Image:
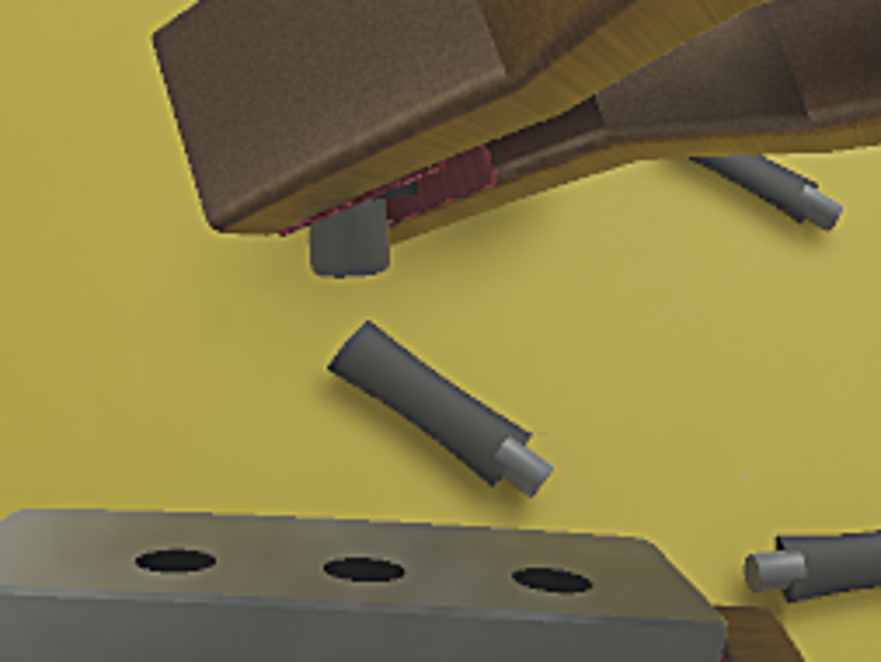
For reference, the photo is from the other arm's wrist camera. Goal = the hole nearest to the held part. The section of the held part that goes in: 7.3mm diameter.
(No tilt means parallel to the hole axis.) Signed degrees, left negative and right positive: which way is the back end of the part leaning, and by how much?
-6°
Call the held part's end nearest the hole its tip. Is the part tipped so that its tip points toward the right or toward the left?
Its tip points toward the right.
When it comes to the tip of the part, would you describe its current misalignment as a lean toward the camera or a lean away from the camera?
Away
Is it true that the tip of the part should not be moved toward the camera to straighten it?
No
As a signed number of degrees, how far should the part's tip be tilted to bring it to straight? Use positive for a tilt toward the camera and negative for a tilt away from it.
+12°
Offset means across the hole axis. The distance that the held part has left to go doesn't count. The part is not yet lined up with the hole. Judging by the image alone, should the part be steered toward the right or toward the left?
Toward the right
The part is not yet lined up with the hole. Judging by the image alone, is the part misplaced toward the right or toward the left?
Toward the left
